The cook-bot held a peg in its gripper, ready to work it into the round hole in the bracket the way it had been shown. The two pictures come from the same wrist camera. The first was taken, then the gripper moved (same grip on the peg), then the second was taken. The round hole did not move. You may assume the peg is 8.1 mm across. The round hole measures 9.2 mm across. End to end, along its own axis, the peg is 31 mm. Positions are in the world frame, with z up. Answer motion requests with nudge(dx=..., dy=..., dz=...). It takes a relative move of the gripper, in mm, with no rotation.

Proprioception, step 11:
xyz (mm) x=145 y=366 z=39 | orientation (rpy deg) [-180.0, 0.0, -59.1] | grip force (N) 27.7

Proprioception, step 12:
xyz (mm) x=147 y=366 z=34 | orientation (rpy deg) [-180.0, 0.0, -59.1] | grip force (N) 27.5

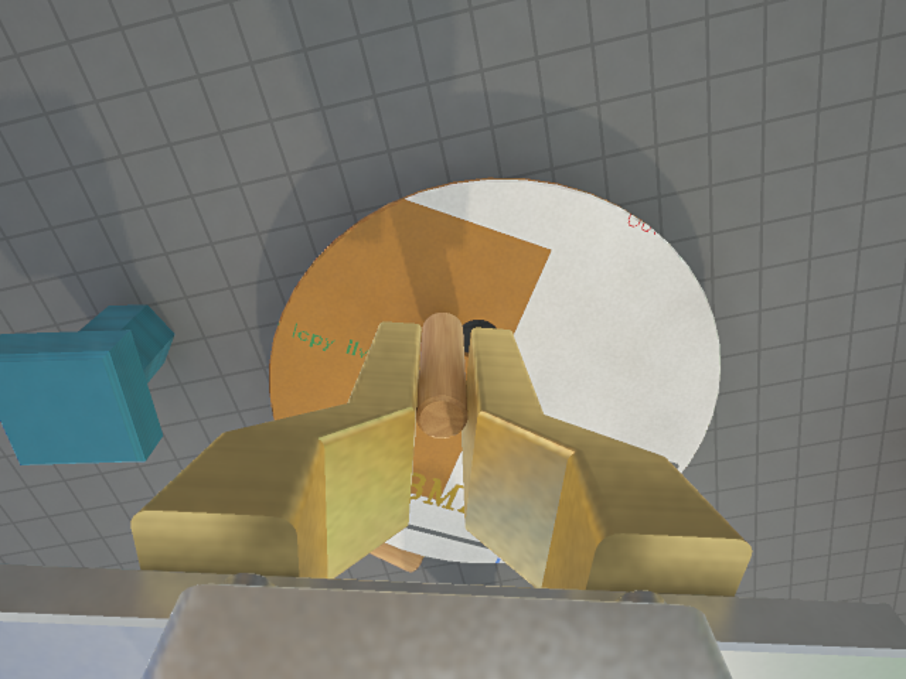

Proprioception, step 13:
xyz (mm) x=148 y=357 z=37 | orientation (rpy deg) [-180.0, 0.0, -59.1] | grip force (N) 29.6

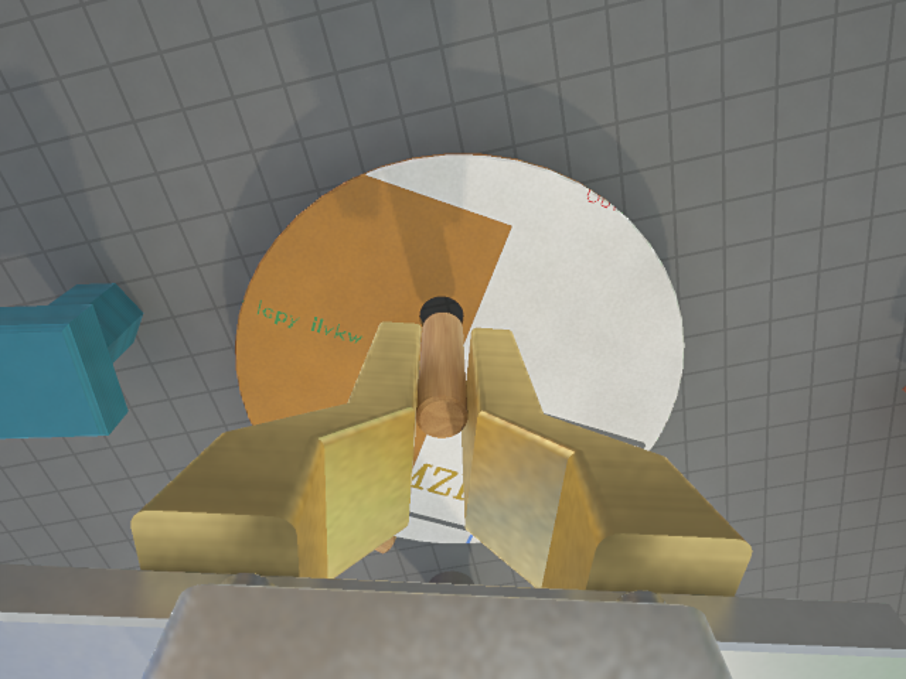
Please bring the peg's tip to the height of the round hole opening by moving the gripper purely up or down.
nudge(dx=0, dy=0, dz=-5)
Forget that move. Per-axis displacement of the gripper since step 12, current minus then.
x=1 y=-9 z=3
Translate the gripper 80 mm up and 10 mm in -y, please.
nudge(dx=0, dy=-10, dz=80)
